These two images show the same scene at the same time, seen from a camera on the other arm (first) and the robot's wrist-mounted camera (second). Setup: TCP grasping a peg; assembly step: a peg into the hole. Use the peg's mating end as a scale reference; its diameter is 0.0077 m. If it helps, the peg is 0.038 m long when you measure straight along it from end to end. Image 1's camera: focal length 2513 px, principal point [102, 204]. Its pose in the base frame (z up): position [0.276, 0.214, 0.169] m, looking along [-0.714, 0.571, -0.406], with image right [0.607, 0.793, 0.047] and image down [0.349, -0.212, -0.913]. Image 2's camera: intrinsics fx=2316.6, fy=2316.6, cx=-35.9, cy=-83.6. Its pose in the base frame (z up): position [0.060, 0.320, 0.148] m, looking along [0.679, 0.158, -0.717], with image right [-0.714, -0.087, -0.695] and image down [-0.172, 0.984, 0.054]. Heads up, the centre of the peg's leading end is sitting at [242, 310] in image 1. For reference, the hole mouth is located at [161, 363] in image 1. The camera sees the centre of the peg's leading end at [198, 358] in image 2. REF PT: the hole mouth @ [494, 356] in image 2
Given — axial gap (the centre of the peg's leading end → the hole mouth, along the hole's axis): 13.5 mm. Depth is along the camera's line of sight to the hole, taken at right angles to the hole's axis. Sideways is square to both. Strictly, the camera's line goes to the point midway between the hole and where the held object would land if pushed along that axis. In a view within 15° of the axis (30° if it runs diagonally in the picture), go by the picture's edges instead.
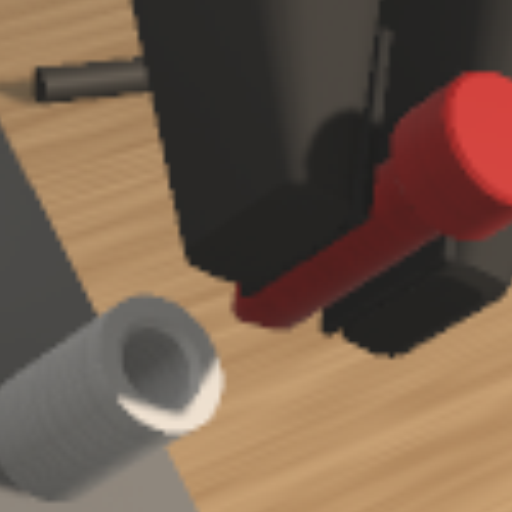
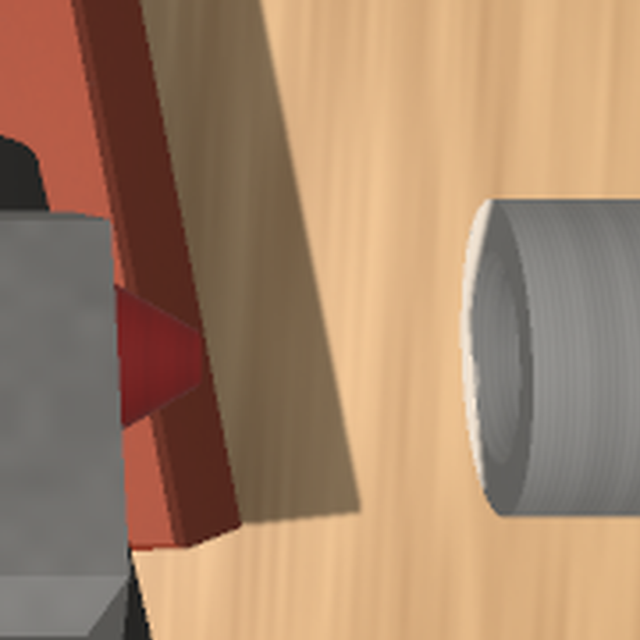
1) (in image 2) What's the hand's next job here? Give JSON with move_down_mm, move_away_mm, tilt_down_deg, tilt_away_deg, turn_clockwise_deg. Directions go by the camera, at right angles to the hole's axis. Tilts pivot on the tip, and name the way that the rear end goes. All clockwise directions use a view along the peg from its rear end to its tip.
{"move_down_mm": -0.1, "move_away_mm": 0.0, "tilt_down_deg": 0, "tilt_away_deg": 0, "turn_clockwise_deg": 0}
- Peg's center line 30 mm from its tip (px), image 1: [446, 175]
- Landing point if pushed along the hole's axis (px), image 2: [494, 358]
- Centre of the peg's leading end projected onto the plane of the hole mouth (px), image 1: [162, 362]
